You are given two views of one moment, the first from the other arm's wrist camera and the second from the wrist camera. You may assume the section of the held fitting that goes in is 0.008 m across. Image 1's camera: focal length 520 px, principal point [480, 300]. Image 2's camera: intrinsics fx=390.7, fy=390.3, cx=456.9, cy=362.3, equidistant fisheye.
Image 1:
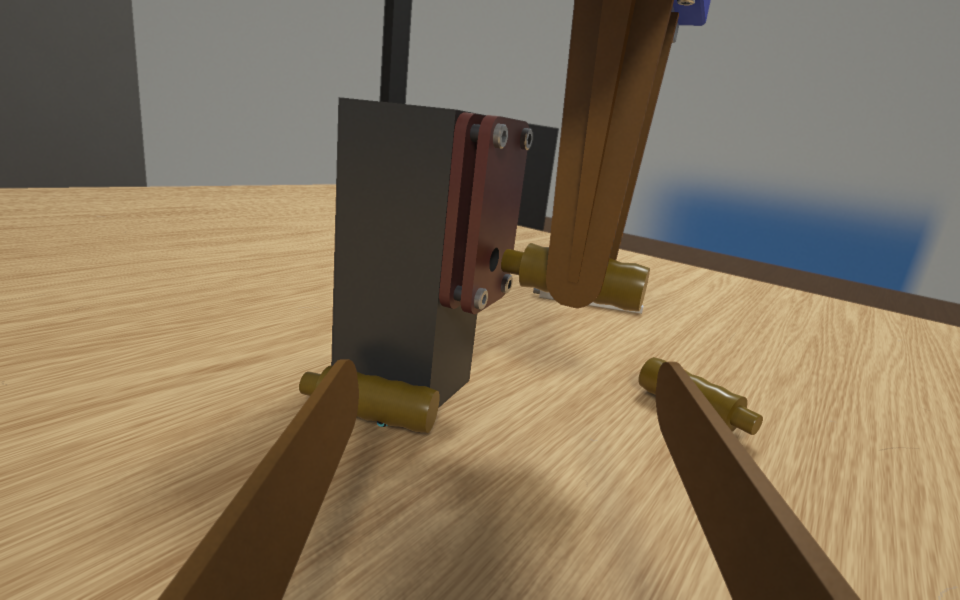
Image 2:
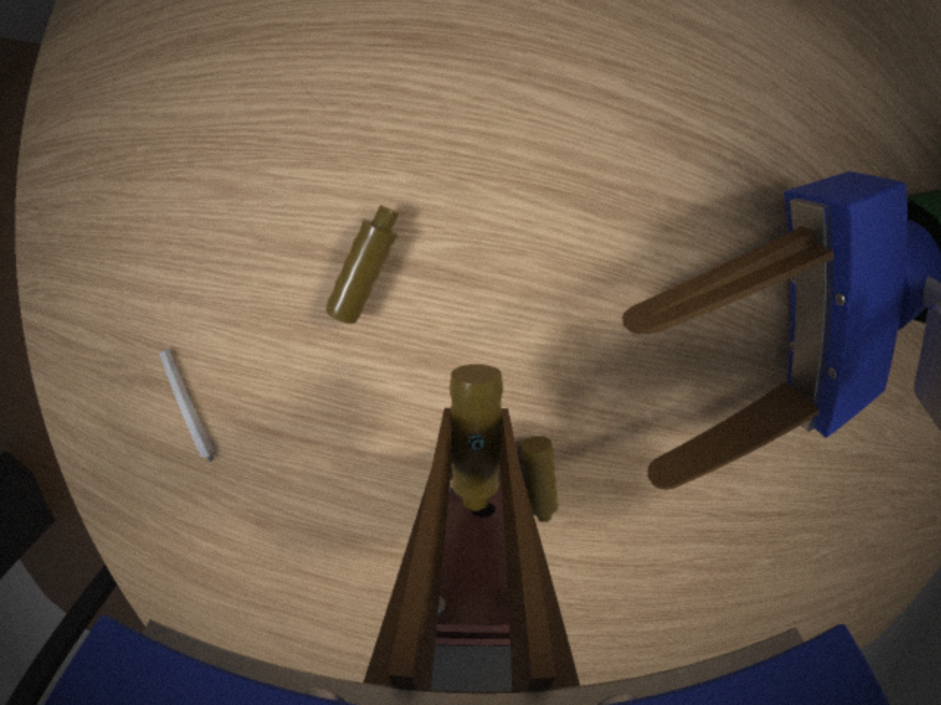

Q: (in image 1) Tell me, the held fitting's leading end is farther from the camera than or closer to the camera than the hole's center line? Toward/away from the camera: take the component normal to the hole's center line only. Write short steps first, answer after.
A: Image 1: tip at [505, 260], hole at [494, 259]
Image 2: tip at [475, 502], hole at [482, 509]
Let g be the gap along the axis, d the offset away from image 1's camera, and s the offset downward in image 1
s ≈ -0.6 mm
In image 1 it looks 3.7 mm out along the axis: 0.94 g + 0.35 d = 3.7
In image 2 it looks -2.5 mm across the axis (right is positive): -0.98 d + 0.22 s = -2.5
Solving: g = 3.0 mm, d = 2.4 mm
So: Farther
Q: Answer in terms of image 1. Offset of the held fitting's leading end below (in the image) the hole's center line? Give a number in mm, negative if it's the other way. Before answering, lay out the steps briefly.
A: Tip at [505, 260], hole at [494, 259]
Gap along the axis ≈ 3.0 mm
Pushed straight in, it lands at [497, 258]
Its miss has a component of 1.7 px up in the image
Scale that way ≈ 2.99 px/mm
Offset = 1.7 / 2.99 = 0.6 mm
So: -0.6
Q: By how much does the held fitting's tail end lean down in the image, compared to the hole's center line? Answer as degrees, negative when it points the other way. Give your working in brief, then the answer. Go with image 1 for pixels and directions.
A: Tip at [505, 260]
30 mm back along its center line: [593, 278]
If it were straight, that would be at [593, 278]
The difference has a component of 0.0 px up in the image
At about 3.18 px/mm, that's 0.0 / 3.18 = 0.0 mm
Its tail end leans asin(0.0 / 30) = 0° that way
So: 0
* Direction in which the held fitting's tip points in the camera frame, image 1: [-0.91, -0.22, 0.36]
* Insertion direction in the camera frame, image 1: [-0.91, -0.22, 0.36]
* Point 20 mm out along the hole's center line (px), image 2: [484, 461]
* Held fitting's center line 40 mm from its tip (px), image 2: [476, 393]
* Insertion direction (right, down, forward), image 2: [0.02, 0.93, 0.36]
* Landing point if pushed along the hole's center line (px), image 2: [475, 509]
